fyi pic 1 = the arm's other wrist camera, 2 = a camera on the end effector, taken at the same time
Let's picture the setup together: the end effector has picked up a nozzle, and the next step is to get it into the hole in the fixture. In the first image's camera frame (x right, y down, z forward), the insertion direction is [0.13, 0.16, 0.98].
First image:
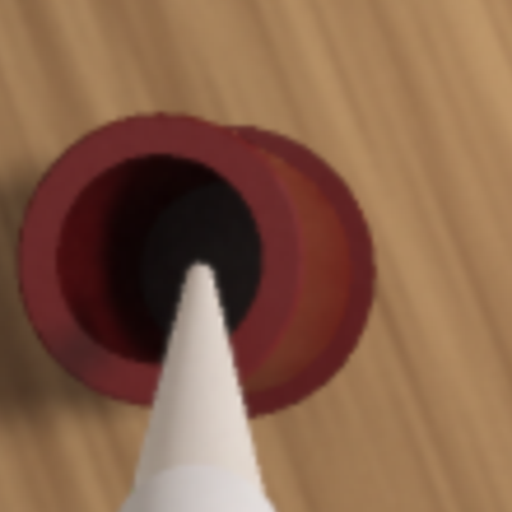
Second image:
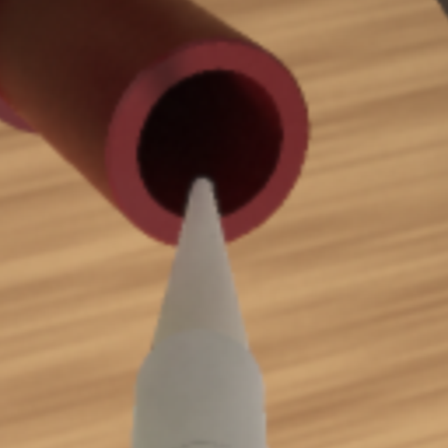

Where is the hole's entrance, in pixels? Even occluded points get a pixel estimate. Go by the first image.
[159, 258]
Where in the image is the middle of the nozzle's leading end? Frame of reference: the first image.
[199, 275]
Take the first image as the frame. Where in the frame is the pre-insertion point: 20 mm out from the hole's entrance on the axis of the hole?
[115, 250]
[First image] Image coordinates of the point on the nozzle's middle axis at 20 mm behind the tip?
[198, 388]
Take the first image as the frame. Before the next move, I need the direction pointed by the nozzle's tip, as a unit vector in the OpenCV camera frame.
[0.01, -0.20, 0.98]
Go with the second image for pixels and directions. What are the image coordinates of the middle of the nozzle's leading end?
[202, 187]
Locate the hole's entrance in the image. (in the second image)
[210, 145]
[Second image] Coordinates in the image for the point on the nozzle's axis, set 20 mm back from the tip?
[201, 271]
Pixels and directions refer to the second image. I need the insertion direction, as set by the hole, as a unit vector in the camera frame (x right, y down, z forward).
[-0.37, -0.18, 0.91]
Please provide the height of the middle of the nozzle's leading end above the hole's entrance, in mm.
3
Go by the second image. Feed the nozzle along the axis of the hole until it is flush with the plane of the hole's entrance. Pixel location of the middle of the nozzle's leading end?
[189, 176]
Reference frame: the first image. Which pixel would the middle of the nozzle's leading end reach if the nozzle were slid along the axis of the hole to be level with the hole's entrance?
[205, 276]
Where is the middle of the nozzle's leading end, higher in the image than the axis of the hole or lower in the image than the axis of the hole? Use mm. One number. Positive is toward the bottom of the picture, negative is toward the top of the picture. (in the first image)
1
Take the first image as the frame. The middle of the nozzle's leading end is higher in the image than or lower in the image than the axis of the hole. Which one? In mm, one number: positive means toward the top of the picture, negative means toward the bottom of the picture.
-1
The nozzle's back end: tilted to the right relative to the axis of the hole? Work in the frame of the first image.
Yes
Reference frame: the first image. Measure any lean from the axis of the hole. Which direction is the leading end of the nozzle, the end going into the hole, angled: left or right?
left
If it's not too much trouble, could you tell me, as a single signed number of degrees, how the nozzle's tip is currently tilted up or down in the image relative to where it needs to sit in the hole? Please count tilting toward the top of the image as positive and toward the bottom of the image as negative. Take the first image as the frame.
+21°
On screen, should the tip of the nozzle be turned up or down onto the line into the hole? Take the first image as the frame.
down
